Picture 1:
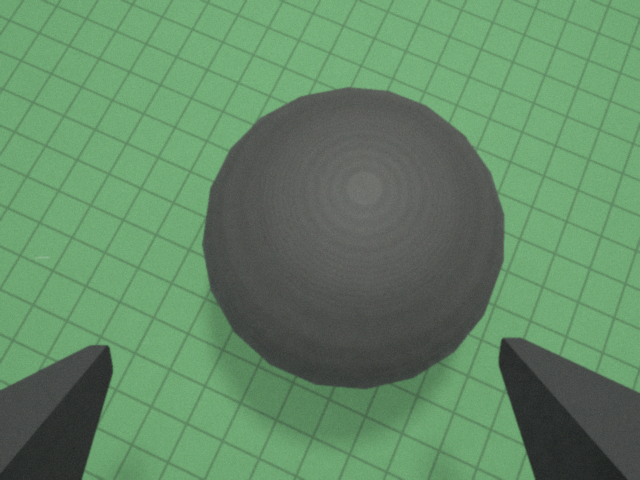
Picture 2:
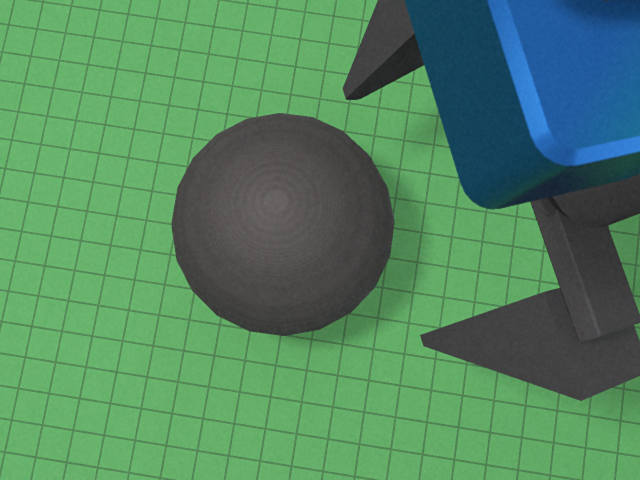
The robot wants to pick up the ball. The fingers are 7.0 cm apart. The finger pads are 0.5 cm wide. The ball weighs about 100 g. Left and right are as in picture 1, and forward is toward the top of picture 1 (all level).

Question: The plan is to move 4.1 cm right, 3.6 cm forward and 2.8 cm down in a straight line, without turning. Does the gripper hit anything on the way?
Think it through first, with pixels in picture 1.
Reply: Path of the gripper's tip: [306, 353] to [478, 212]
Height above the table: 6.3 cm to 3.5 cm
After 2.8 cm, a finger hits the ball at [227, 272].
Answer: Yes
